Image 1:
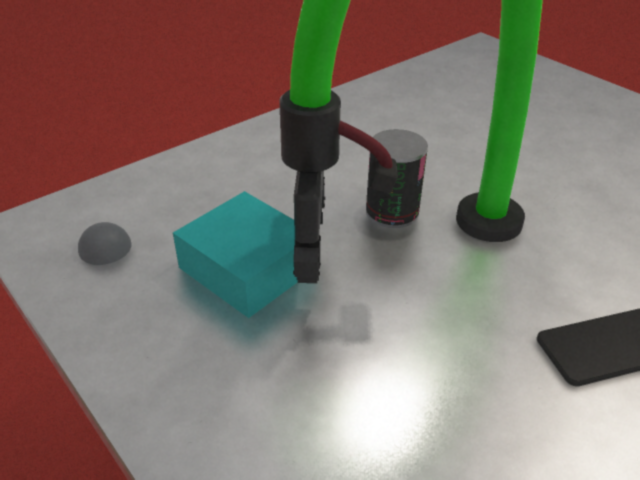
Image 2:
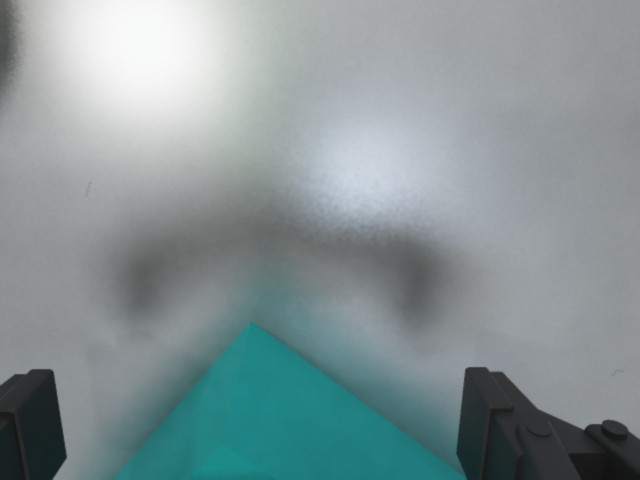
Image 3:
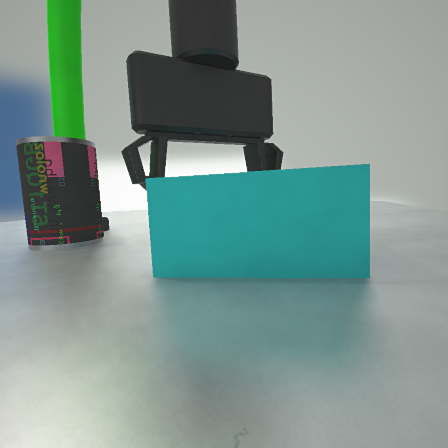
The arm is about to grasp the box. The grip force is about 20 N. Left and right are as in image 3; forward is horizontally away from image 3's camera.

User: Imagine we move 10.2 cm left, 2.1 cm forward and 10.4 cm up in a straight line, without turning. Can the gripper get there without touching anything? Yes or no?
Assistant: Yes
